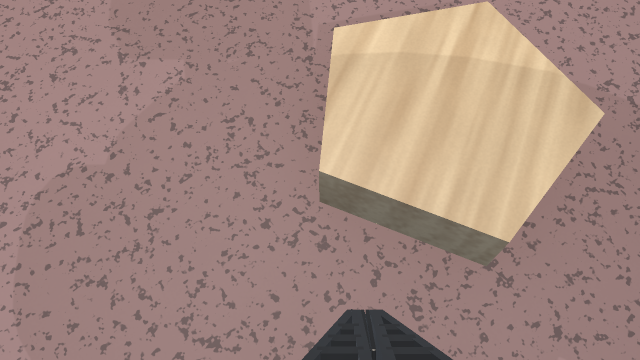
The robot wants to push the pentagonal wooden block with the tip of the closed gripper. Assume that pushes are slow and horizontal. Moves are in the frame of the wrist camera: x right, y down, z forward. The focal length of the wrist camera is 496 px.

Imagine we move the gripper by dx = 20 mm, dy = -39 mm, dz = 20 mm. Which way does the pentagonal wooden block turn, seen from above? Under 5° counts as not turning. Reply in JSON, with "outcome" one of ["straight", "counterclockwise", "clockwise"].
{"outcome": "straight"}

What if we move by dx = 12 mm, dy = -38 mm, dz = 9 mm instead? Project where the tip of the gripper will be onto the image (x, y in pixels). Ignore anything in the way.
(408, 178)
